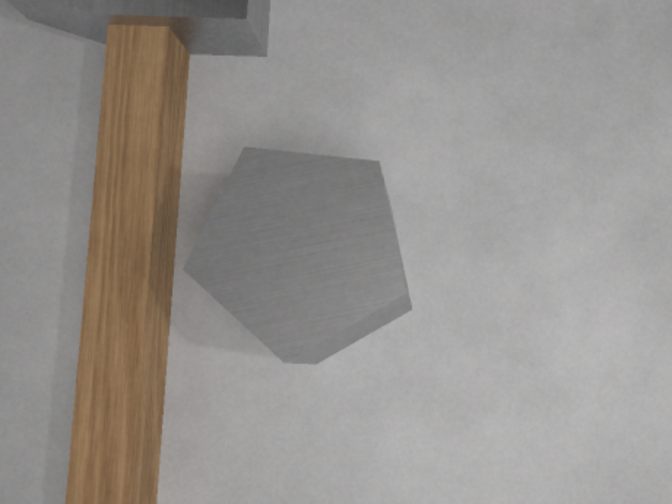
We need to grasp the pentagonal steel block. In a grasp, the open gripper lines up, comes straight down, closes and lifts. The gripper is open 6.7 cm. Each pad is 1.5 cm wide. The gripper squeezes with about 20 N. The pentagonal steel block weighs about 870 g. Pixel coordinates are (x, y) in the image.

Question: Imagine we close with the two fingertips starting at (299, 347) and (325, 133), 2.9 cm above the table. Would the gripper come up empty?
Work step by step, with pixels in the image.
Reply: Way in: a finger hits the pentagonal steel block at (264, 344).
Answer: Yes.
